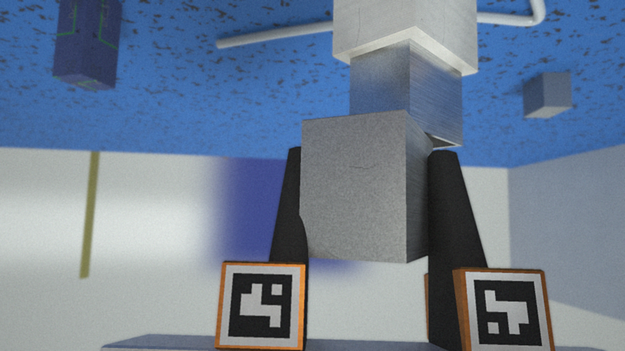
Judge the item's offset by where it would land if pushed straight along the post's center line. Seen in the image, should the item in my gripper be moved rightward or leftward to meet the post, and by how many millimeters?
Rightward, 9.1 mm
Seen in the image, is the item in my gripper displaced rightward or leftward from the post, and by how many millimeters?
Leftward, 9.1 mm
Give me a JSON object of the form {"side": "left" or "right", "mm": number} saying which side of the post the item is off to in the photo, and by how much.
{"side": "left", "mm": 9.1}
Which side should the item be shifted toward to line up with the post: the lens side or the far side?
the far side
